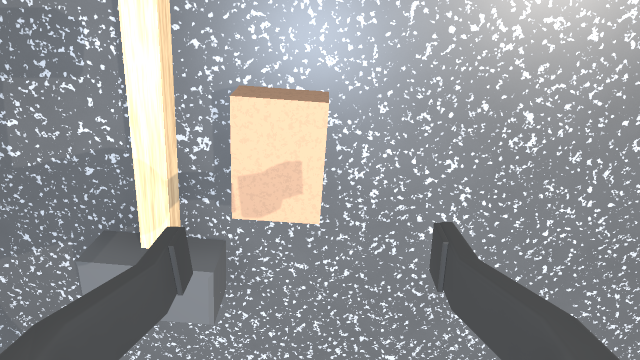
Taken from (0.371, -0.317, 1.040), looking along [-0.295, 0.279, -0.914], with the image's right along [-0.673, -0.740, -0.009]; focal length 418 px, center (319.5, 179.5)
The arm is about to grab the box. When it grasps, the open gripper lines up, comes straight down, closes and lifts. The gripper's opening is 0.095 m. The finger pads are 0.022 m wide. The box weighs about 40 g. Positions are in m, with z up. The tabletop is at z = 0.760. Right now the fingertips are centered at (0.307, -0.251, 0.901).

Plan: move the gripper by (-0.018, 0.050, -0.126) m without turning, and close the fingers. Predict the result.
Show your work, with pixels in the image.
Open fingertips: (215, 206) and (347, 204)
Their height above the table: 0.014 m
Way in: clear.
The fingers overlap it by 0.018 m from their tips.
Width at the pads: 0.060 m
Once gripped, the pads press on it head-on.
Weight: about 40 g
Center of mass: (279, 155), 0.038 m horizontally from the middle of where it's gripped
The pads can hold that.
Answer: It's held firmly, and lifts cleanly.

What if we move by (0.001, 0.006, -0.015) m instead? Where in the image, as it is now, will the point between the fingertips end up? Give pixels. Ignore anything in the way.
(298, 236)

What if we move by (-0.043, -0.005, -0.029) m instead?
(380, 266)
